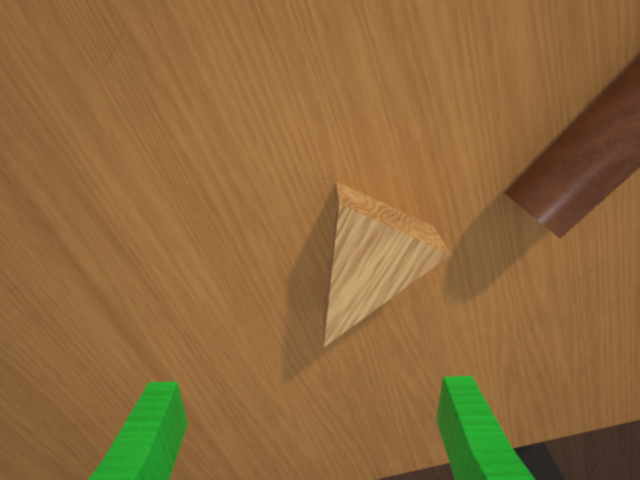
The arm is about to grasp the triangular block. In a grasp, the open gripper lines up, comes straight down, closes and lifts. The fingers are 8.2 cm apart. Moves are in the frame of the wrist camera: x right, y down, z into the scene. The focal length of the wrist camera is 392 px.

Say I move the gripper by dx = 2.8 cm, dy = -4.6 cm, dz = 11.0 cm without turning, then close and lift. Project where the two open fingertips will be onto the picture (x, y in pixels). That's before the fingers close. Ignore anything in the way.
(293, 250) and (430, 247)

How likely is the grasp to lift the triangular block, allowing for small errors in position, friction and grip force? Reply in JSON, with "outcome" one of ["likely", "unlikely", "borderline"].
{"outcome": "unlikely"}

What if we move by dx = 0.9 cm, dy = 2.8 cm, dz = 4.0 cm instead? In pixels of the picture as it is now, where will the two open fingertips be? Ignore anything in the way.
(237, 430) and (432, 427)

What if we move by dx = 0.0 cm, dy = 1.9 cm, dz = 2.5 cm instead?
(205, 426) and (419, 422)

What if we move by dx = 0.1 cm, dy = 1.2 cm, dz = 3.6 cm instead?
(216, 396) and (415, 392)

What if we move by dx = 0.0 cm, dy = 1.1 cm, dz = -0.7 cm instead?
(174, 450) and (446, 445)

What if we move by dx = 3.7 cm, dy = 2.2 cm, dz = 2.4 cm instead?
(302, 434) and (517, 430)

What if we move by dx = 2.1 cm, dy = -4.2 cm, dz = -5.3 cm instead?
(196, 296) and (639, 287)

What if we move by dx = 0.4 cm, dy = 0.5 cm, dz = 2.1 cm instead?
(214, 394) and (433, 390)
